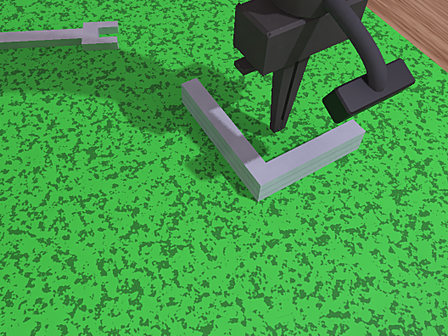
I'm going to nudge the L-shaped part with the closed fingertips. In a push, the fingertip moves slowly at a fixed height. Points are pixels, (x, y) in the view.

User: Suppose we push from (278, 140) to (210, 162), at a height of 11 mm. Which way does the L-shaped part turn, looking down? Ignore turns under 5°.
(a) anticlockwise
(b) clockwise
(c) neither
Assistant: c
